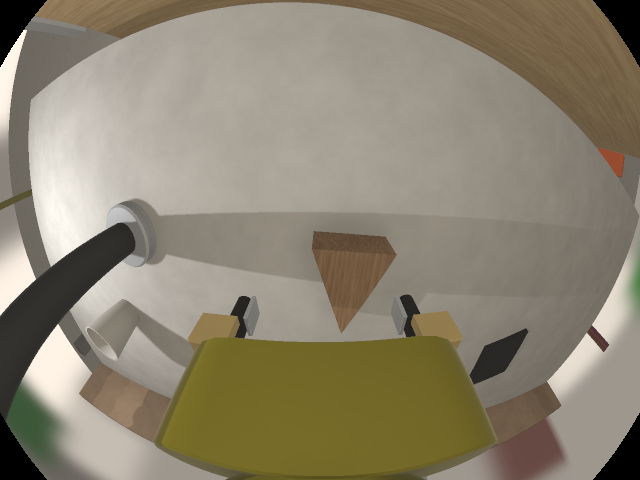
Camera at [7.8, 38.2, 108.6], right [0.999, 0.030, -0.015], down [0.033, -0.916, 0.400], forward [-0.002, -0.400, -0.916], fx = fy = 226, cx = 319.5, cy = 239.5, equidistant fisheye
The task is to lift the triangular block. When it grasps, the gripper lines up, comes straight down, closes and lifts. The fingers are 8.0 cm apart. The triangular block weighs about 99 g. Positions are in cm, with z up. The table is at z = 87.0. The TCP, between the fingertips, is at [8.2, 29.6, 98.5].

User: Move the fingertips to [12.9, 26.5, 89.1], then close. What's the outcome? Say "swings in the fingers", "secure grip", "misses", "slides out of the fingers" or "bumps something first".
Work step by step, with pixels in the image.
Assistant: Open fingertips: [330, 271] and [406, 269]
Their height above the table: 2.1 cm
Way in: a finger hits the triangular block at [328, 288].
Answer: bumps something first
